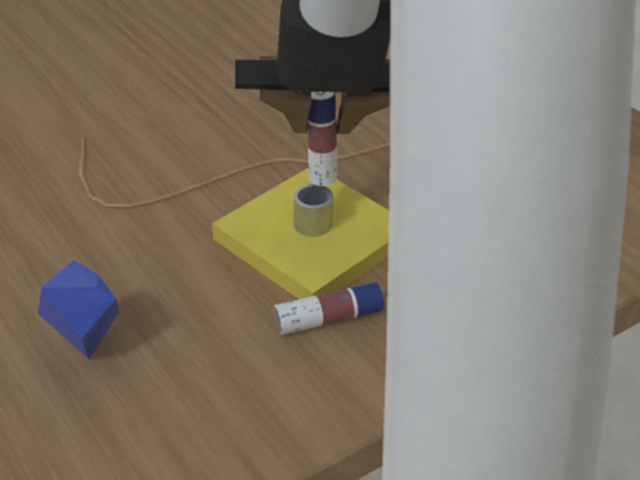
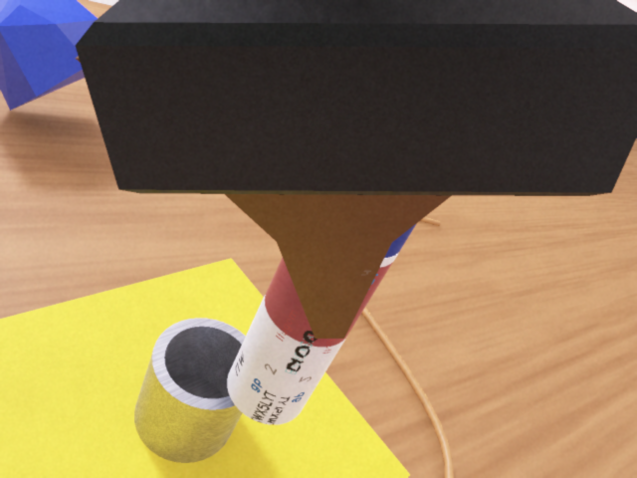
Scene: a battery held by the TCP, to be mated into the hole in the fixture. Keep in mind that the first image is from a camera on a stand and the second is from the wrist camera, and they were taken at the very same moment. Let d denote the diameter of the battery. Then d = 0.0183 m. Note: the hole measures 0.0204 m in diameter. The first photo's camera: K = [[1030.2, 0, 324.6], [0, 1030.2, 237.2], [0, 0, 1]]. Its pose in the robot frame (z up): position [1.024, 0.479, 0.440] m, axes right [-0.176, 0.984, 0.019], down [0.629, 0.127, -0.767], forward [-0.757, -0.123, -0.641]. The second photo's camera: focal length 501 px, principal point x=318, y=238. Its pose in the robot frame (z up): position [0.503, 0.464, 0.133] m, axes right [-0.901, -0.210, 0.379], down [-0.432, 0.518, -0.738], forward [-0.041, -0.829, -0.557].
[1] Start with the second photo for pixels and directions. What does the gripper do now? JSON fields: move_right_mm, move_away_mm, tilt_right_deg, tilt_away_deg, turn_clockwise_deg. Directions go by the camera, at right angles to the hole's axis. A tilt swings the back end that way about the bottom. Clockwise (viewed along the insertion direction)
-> {"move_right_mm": -14.7, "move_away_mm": 3.6, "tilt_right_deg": 1, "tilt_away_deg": -2, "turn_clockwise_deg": 0}
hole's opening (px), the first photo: x=313, y=195
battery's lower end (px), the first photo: x=323, y=177
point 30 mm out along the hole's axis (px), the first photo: x=313, y=157
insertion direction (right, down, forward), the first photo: [-0.02, 0.77, 0.64]
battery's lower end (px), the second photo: x=266, y=389
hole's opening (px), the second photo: x=208, y=360
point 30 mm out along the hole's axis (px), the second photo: x=247, y=270
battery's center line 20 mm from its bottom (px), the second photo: x=298, y=329
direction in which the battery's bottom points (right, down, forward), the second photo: [-0.38, 0.76, 0.52]
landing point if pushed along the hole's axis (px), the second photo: x=260, y=399
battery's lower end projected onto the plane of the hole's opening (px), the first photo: x=323, y=183
